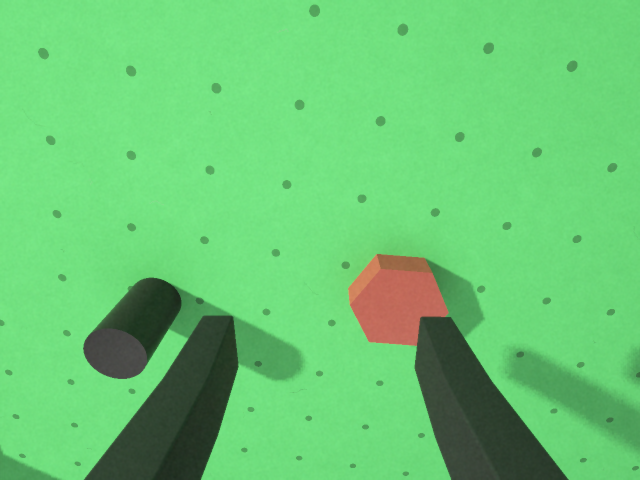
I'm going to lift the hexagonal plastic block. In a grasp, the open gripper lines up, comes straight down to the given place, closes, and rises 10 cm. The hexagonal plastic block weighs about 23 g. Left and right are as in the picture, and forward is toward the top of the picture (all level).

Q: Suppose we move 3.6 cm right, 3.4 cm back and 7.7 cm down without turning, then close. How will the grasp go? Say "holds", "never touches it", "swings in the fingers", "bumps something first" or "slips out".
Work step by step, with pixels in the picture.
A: Open fingertips: (344, 300) and (449, 301)
Their height above the table: 0.9 cm
Way in: clear.
The fingers overlap it by 0.7 cm from their tips.
Width at the pads: 4.8 cm
Once gripped, the pads press on it head-on.
Weight: about 23 g
Center of mass: (396, 300), 0.0 cm horizontally from the middle of where it's gripped
The pads can hold that.
Answer: holds
